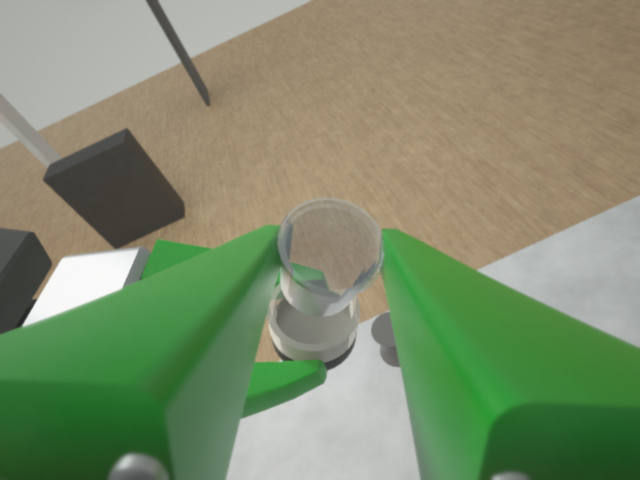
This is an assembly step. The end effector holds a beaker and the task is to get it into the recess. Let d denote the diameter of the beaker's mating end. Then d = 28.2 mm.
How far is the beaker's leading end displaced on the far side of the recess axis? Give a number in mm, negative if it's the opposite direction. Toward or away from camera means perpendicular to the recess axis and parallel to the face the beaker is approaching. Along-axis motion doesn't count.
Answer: -7.7
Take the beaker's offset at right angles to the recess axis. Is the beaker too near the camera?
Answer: Yes
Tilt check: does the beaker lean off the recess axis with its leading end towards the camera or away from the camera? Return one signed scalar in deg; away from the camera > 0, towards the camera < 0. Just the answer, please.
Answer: 12
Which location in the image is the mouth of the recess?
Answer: [313, 307]
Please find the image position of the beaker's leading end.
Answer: [318, 279]
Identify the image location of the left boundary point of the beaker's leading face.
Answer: [280, 277]
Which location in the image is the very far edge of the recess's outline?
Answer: [313, 275]
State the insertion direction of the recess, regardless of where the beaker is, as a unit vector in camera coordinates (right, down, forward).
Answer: [0.00, 0.66, 0.75]
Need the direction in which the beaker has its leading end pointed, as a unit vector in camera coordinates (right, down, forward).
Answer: [-0.17, 0.49, 0.86]
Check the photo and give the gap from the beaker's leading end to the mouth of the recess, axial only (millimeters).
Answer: 31.9 mm
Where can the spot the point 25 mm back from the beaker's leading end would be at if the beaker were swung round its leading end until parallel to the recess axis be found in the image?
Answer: [318, 234]
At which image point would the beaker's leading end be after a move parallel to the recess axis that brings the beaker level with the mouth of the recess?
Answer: [318, 323]
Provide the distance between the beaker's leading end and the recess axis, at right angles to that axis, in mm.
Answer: 8.0 mm
